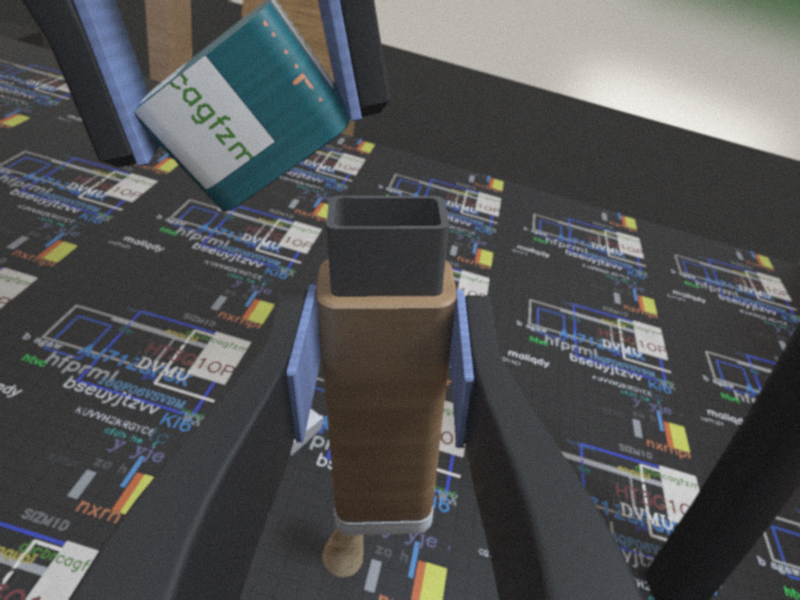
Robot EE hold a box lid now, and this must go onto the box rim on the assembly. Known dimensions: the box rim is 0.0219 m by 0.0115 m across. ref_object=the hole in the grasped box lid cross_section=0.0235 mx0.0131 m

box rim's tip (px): (387, 211)
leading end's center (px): (286, 156)
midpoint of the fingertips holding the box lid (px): (253, 132)
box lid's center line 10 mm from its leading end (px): (246, 107)
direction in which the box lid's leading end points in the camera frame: [0.54, 0.66, 0.52]
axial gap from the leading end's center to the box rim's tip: 10.8 mm
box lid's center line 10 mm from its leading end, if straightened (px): (280, 98)
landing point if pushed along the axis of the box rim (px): (292, 212)
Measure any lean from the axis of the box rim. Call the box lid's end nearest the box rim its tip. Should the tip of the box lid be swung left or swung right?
It should be swung left.
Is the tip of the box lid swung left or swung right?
It's swung right.
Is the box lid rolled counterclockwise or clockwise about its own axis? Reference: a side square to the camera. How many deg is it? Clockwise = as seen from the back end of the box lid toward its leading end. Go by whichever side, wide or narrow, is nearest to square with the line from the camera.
14° clockwise
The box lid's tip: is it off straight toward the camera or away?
Toward, by 5°.
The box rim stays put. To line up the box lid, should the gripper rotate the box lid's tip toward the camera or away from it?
Rotate the tip 5° away from the camera.
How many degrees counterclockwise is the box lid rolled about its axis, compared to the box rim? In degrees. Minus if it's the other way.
+6
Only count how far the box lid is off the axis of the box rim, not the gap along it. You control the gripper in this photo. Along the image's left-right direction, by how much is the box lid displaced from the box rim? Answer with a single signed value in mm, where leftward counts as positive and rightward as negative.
+17.3 mm
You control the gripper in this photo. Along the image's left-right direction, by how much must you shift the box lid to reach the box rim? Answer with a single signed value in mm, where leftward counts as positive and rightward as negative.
-17.3 mm
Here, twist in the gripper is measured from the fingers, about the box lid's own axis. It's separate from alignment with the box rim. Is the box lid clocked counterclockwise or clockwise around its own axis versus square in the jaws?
clockwise
